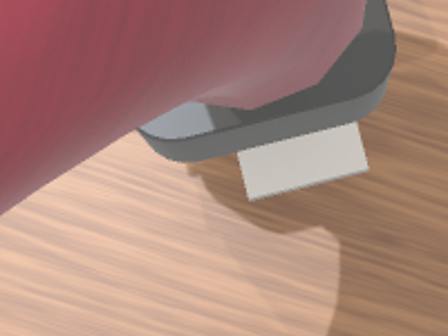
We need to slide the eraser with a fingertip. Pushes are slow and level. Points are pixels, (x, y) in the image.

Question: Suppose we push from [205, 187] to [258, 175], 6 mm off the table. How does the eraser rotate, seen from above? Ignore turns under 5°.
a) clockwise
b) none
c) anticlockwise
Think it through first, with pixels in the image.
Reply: In the image, it goes mostly right.
The center of mass is at [302, 161].
The push's line passes through the center of mass.
Pushing right, through the center of mass, slides it with almost no turn.
Answer: b
